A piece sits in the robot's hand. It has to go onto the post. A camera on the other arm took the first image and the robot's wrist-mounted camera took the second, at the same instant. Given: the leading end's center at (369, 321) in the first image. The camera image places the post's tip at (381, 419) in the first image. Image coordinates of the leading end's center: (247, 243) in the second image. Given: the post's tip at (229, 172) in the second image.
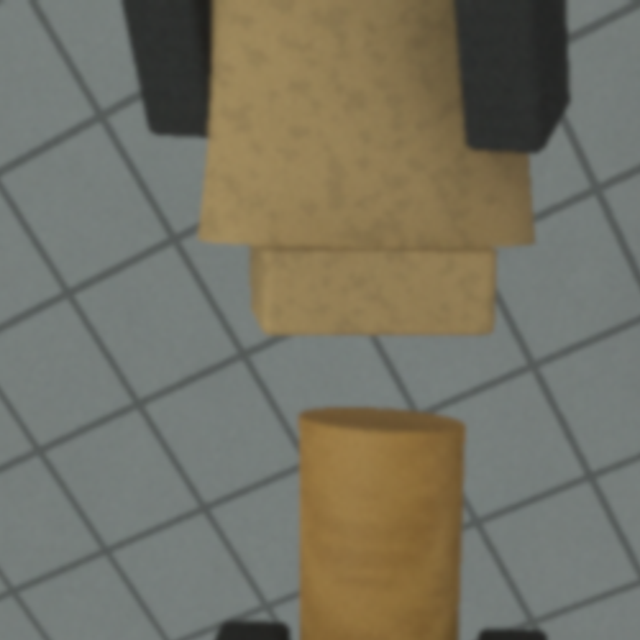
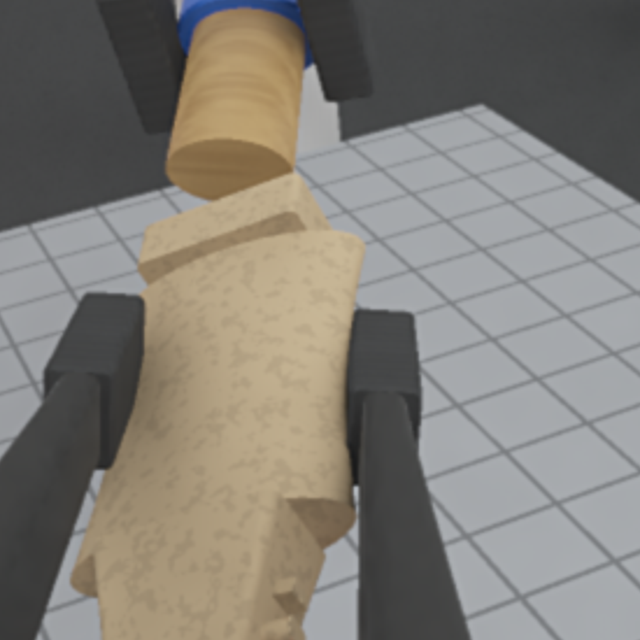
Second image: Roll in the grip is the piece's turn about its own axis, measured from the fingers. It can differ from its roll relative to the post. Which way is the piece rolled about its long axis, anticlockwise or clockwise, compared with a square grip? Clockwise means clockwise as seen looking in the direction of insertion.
anticlockwise

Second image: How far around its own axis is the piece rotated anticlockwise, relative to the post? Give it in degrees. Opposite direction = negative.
28.2

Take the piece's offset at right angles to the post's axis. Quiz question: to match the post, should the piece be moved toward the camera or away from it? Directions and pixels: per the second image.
Toward it

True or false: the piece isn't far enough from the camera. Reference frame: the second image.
False
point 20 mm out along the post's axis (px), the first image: (384, 222)
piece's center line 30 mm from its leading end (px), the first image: (372, 18)
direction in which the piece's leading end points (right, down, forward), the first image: [-0.03, 0.95, 0.32]
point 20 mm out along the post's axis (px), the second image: (215, 265)
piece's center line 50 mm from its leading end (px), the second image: (211, 529)
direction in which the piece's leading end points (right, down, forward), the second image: [0.06, -0.65, 0.76]
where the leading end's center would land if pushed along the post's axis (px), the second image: (253, 202)
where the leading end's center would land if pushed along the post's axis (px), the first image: (368, 407)
